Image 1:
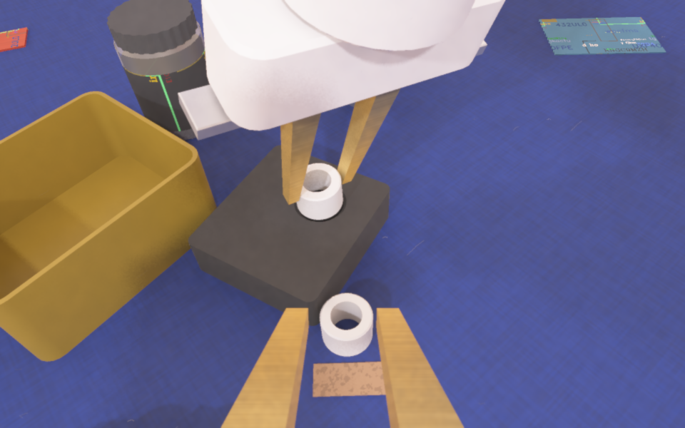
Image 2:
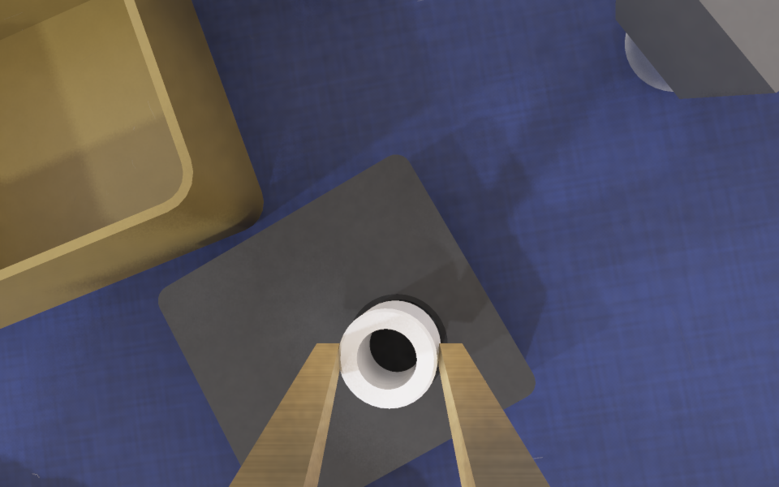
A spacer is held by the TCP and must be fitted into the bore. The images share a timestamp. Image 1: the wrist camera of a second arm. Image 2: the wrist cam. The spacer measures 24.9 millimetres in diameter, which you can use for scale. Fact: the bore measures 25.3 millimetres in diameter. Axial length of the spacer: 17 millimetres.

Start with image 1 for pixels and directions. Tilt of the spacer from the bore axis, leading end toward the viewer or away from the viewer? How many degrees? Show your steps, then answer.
If it were straight, the spacer would be seen about 42° from end-on
It's seen about 37° from end-on
Its rear end leans 42 - 37 = 5° toward the viewer, so its leading end points away from the viewer
Final answer: 5 deg away
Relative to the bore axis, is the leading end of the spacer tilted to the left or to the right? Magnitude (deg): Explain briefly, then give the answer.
Leading end at [319, 200]
10 mm back along its center line: [318, 189]
If it were straight, that would be at [318, 188]
The difference has a component of 0.4 px to the left
At about 1.9 px/mm, that's 0.4 / 1.9 = 0.2 mm
Its rear end leans asin(0.2 / 10) = 1° that way, so its leading end points to the right
Final answer: 1 deg right
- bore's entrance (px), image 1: [320, 202]
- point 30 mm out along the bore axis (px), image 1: [316, 162]
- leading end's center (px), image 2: [396, 345]
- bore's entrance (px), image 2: [397, 344]
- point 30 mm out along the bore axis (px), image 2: [386, 362]
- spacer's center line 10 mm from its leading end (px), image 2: [390, 352]
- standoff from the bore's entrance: 1.3 mm
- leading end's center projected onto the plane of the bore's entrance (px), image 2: [396, 344]
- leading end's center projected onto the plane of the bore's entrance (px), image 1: [320, 202]
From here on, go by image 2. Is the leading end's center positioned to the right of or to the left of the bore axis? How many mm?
0.2 mm left
